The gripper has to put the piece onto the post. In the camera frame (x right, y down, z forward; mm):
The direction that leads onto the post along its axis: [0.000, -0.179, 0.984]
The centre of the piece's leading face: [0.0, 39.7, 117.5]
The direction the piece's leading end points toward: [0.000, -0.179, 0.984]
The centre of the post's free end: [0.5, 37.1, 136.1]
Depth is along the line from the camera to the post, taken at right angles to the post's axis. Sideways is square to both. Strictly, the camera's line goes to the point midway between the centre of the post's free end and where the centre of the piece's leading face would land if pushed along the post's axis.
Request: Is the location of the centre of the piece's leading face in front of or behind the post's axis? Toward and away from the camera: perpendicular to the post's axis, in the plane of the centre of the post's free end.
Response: in front

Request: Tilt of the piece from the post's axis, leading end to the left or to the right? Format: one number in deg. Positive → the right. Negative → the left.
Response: 0

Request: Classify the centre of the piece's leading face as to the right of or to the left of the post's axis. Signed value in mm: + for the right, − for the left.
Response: -0.5
